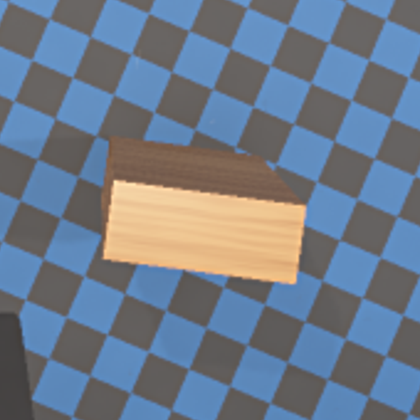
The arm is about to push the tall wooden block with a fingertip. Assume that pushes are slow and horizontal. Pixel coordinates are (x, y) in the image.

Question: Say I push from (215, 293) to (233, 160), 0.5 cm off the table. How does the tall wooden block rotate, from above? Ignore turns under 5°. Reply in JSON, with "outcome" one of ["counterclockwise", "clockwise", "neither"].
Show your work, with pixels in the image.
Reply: In the image, it goes mostly up.
The center of mass is at (191, 200). Projected to the push's height, it's at (182, 178).
The push's line passes right of the center of mass.
Pushing up, right of the center of mass, turns it counterclockwise.
Answer: {"outcome": "counterclockwise"}
